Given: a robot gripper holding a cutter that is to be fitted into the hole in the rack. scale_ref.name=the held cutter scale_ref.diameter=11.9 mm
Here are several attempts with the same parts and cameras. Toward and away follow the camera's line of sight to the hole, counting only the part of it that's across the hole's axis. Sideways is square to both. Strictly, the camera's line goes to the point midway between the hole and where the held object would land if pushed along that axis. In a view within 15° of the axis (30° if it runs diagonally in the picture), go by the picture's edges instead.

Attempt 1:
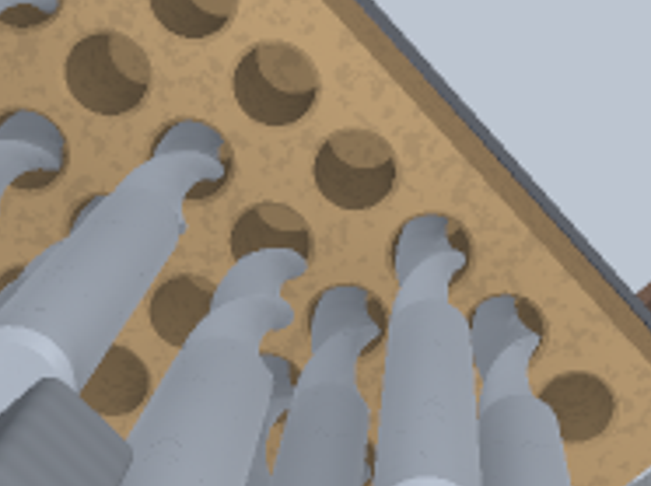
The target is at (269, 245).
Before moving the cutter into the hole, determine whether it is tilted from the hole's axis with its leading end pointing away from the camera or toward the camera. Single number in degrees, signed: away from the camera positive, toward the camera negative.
8

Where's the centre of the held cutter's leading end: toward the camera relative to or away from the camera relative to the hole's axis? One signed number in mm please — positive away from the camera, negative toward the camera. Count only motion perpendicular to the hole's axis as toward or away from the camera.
1.0

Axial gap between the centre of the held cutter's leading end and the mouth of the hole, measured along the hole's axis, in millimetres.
5.7 mm

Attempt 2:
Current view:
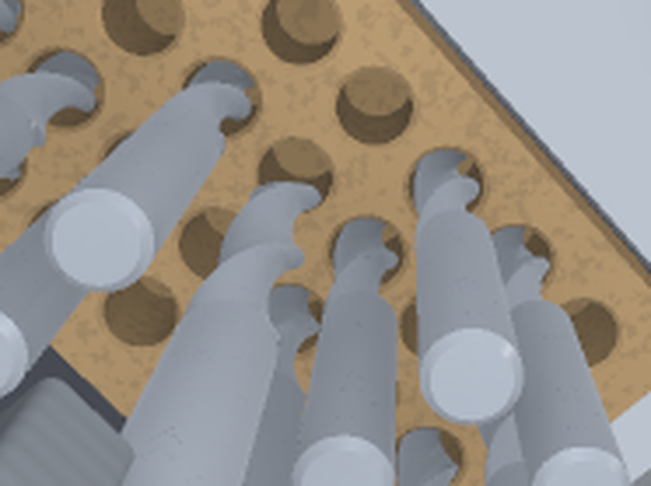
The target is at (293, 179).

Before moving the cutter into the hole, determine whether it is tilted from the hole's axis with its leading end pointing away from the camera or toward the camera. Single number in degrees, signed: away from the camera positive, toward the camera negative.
0

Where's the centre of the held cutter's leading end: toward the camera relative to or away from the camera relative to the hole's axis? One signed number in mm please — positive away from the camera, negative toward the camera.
-2.0

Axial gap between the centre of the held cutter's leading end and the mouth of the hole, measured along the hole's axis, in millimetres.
19.3 mm

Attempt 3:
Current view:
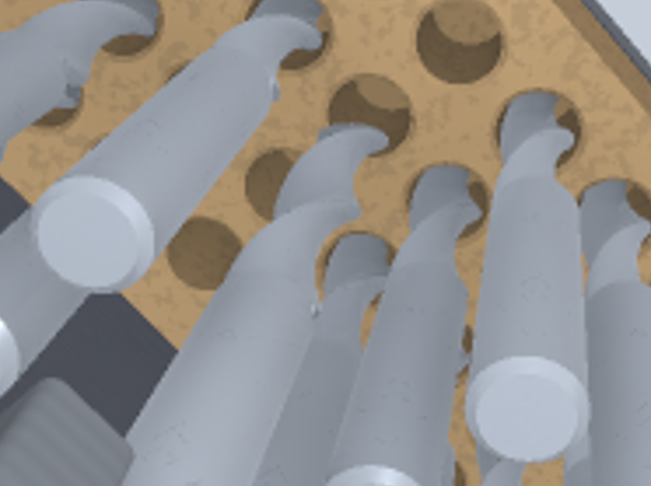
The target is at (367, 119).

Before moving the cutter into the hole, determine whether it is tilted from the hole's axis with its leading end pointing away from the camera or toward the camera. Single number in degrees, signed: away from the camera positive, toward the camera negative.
0

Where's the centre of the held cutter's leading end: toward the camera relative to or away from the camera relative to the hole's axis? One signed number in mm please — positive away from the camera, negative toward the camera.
3.1

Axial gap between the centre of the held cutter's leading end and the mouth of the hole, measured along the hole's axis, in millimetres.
2.8 mm

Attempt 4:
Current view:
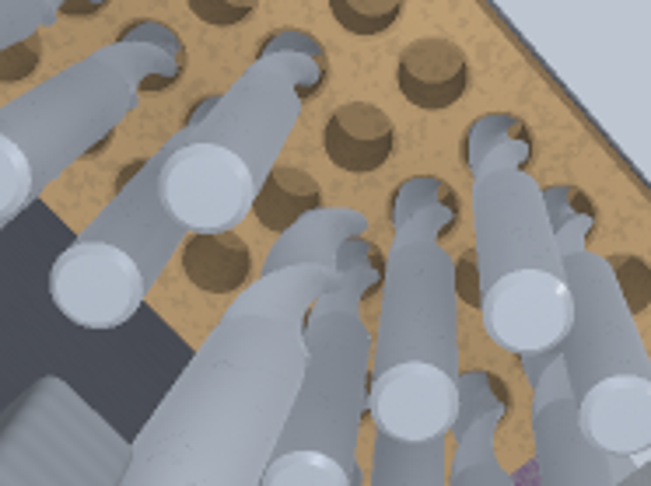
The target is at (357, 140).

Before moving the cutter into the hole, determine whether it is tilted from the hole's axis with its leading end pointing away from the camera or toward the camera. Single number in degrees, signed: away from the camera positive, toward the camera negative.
3

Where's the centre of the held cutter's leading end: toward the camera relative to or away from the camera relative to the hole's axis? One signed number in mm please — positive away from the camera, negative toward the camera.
4.4

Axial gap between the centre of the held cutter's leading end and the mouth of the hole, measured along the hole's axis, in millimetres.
Unclear when looking along the axis: about 25 to 49 mm. A side view would help.

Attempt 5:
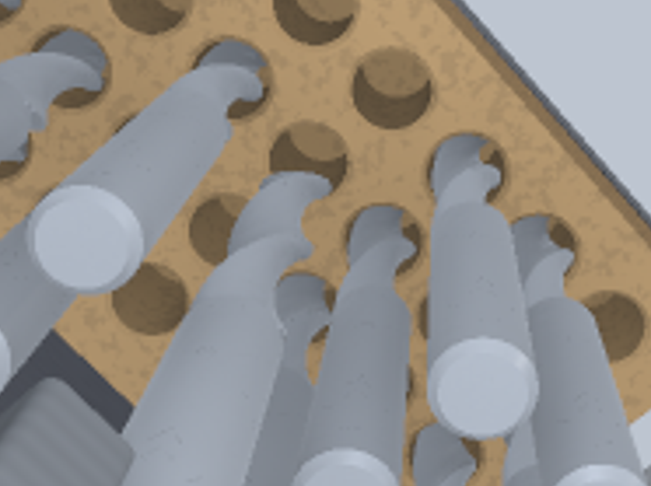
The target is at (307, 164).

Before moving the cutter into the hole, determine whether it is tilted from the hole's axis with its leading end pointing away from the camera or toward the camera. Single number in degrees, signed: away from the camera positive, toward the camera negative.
0

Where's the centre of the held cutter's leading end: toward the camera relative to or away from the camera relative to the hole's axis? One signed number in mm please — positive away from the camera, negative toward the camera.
0.8

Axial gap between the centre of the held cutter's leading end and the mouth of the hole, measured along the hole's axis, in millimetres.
11.7 mm

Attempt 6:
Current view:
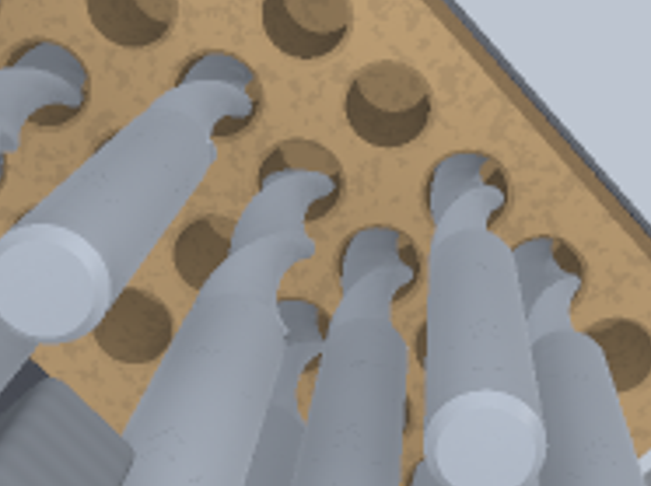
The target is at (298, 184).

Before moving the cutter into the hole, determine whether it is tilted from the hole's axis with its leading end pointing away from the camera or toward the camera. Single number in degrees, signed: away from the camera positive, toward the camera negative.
0

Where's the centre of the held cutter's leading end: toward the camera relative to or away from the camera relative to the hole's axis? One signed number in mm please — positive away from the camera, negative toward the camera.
0.0

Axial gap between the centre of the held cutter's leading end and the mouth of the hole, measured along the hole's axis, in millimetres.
0.1 mm

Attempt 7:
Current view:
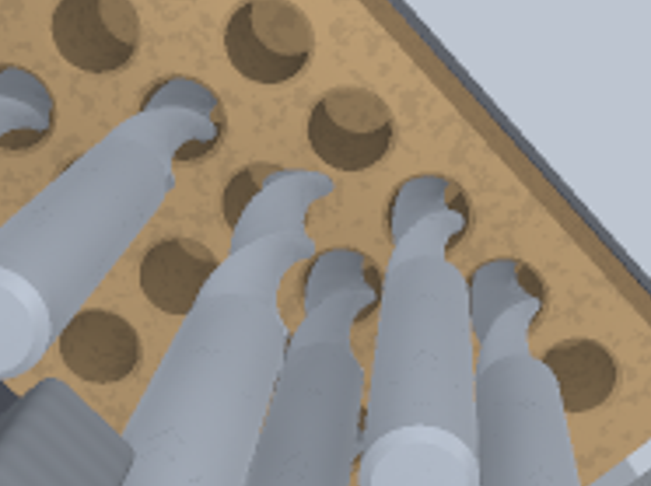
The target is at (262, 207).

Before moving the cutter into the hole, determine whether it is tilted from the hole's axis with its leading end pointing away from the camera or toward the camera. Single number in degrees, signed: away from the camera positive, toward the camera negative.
0

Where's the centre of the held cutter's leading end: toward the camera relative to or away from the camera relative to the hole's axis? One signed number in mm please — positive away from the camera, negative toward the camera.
-6.7

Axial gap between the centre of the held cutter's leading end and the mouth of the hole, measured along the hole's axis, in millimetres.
1.4 mm

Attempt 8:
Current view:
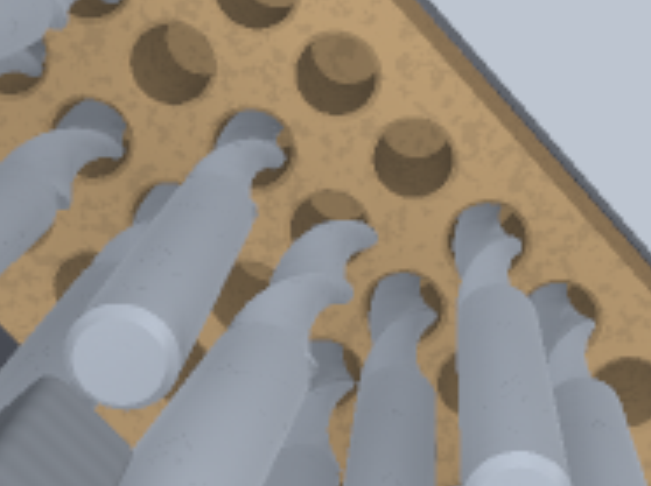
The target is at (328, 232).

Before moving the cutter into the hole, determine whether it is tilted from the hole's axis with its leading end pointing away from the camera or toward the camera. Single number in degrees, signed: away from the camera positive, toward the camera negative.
4

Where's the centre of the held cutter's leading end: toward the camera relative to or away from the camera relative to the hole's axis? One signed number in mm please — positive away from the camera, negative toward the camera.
-3.4

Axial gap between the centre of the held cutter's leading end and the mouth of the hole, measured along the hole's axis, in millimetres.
9.3 mm
